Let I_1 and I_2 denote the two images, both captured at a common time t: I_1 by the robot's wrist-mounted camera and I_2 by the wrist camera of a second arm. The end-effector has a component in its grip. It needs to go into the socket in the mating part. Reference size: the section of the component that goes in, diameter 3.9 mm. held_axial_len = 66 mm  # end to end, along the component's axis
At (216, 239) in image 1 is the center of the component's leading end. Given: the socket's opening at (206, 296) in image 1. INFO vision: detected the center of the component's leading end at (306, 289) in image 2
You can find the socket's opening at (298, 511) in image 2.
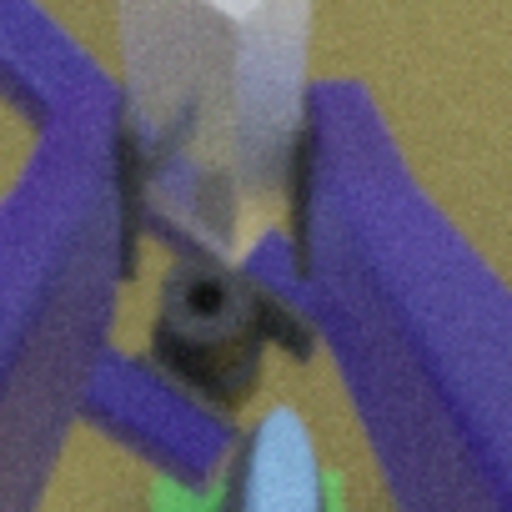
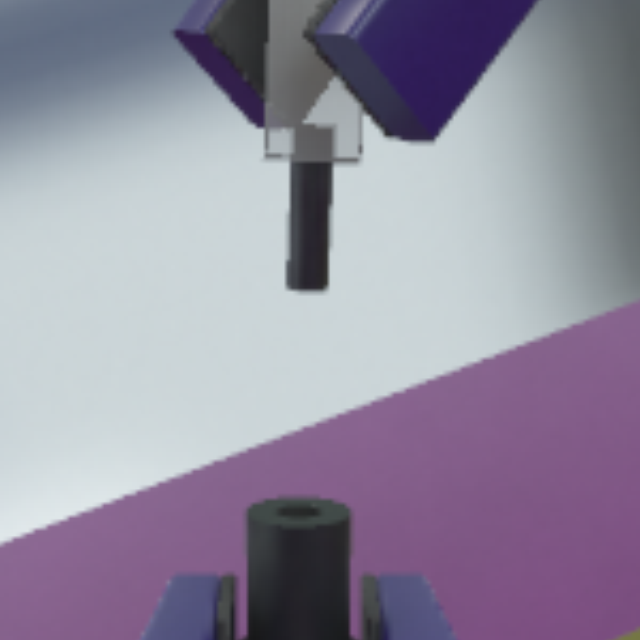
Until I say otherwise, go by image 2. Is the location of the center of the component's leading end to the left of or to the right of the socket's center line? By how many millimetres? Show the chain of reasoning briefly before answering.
Tip at (306, 289), socket at (298, 511)
Gap along the axis ≈ 21.2 mm
Pushed straight in, it lands at (306, 505)
Its miss has a component of 7.6 px to the right
Scale that way ≈ 10.22 px/mm
Offset = 7.6 / 10.22 = 0.7 mm
So: 0.7 mm right
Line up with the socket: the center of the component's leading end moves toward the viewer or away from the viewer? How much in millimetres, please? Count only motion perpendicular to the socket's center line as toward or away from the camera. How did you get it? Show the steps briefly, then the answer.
Image 2: tip at (306, 289), socket at (298, 511)
Image 1: tip at (216, 239), socket at (206, 296)
Let g be the gap along the axis, d the offset away from image 2's camera, and s the offset to the right in image 2
s ≈ 0.7 mm
In image 2 it looks 20.9 mm out along the axis: 0.96 g + 0.28 d = 20.9
In image 1 it looks 1.0 mm across the axis (right is positive): 0.78 d - 0.62 s = 1.0
Solving: g = 21.2 mm, d = 1.8 mm
So: 1.8 mm toward
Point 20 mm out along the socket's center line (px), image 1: (205, 227)
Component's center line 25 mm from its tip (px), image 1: (215, 147)
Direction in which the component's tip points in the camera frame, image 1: [0.03, 0.40, 0.92]
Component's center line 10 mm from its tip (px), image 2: (311, 180)
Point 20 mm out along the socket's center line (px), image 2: (298, 305)
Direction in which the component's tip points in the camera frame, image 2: [-0.05, 0.95, 0.30]
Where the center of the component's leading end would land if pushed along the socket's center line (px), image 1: (216, 312)
